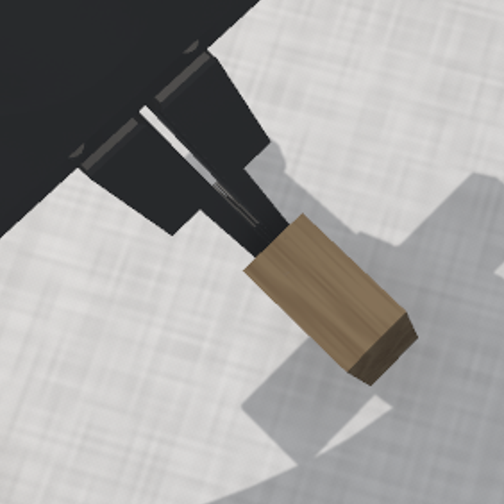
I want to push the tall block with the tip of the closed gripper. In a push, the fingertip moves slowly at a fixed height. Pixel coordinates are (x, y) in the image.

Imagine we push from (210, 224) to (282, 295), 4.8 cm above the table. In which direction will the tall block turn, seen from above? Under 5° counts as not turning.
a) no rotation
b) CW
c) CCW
c
